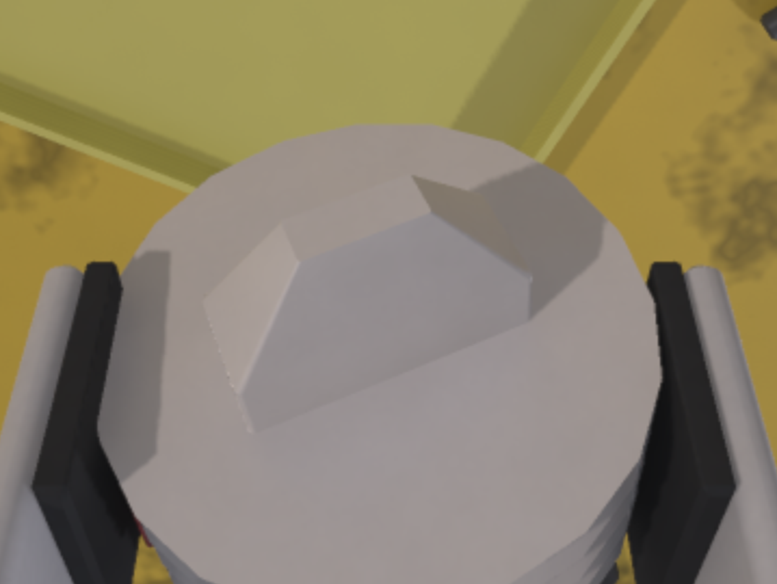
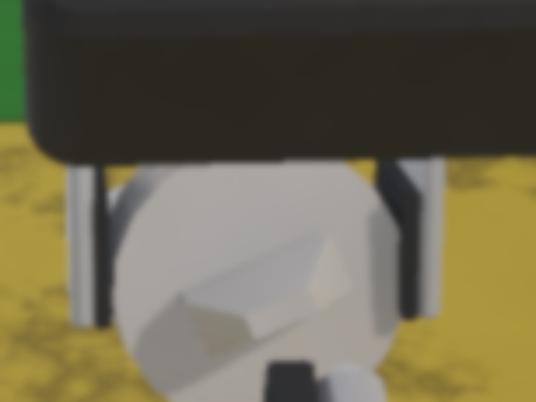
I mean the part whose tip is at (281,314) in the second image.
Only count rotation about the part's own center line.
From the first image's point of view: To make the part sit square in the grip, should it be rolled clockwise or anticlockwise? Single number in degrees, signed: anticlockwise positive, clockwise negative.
-22.5
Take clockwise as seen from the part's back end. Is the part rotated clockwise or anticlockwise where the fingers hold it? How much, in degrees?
clockwise, 22.5 degrees
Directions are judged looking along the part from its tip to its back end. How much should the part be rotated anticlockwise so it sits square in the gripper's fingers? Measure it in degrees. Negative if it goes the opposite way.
-22.5
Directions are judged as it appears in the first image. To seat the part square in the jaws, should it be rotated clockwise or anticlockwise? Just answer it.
clockwise
